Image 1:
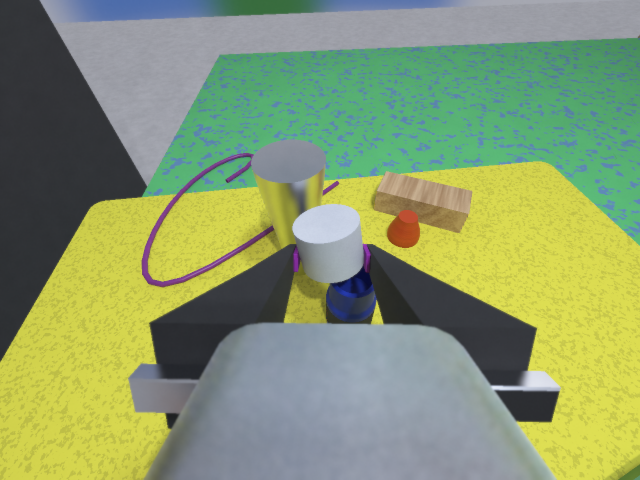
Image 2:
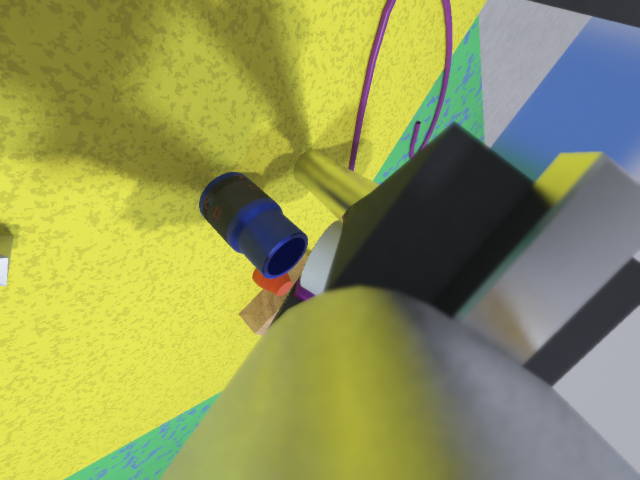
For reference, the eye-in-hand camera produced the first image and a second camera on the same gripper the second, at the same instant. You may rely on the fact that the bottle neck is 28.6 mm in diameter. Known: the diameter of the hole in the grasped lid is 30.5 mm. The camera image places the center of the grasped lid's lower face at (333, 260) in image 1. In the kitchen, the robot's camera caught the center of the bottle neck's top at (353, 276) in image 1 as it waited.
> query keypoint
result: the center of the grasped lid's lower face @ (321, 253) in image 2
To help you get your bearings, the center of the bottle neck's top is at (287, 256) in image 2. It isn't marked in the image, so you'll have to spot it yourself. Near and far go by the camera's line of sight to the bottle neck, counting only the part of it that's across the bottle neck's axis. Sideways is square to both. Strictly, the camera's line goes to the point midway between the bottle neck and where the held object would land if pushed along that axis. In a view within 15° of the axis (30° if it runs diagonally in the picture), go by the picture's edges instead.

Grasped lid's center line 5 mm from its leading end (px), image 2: (330, 258)
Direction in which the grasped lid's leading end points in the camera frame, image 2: [-0.84, -0.47, 0.28]
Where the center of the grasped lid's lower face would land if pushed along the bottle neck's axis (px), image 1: (332, 273)
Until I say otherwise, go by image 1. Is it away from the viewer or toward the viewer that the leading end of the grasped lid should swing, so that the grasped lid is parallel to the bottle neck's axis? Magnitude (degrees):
11° away
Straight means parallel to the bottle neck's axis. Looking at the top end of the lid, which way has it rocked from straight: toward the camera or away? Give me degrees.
Away from the camera, 11°
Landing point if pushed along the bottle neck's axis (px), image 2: (302, 236)
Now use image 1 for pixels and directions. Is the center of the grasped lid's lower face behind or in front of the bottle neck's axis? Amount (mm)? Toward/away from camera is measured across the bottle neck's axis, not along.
0.2 mm behind
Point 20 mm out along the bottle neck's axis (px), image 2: (315, 284)
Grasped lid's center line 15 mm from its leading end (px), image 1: (329, 240)
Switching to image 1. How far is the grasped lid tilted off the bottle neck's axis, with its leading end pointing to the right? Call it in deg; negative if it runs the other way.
+10
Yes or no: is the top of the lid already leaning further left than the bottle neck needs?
yes
